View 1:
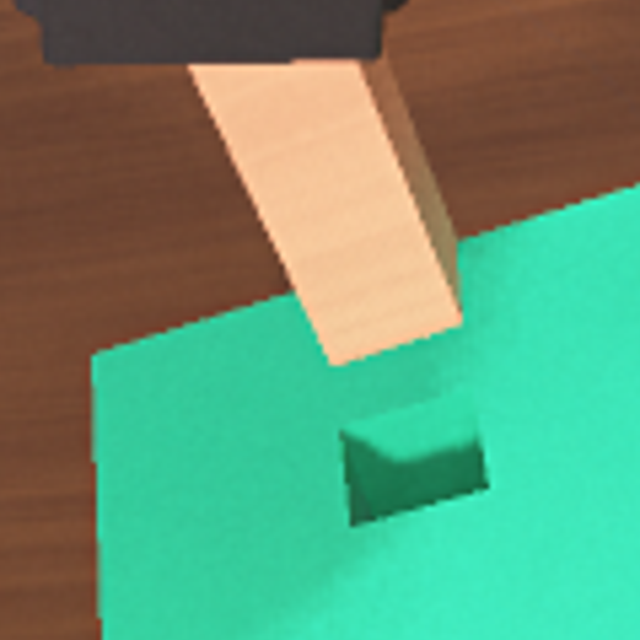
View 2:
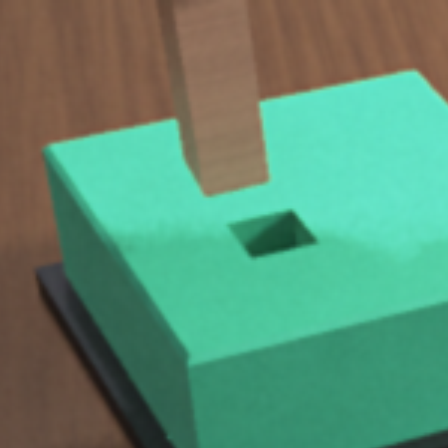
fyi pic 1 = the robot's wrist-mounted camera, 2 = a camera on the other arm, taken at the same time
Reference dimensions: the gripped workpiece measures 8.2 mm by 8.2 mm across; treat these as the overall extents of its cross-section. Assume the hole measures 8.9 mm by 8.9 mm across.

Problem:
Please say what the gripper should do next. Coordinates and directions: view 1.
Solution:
Swing the gripped workpiece's tail end 4.2 degrees right and 3.7 degrees toward the camera, pivoting on its lower end. Roll it 2.9 degrees counterclockwise, as seen from its tail end. Shift the gripped workpiece 2.1 mm left and 4.1 mm toward the camera. Then slide it straight in.
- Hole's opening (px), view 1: (412, 457)
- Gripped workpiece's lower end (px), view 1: (396, 305)
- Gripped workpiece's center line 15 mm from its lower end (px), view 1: (307, 100)
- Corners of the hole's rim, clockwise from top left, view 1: (338, 426), (472, 387), (489, 489), (350, 527)
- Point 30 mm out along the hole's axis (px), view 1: (272, 55)
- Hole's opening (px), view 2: (272, 233)
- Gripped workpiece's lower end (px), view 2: (227, 173)
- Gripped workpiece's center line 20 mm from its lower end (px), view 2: (203, 21)
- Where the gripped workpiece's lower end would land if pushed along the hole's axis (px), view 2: (234, 235)
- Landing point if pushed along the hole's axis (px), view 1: (428, 401)
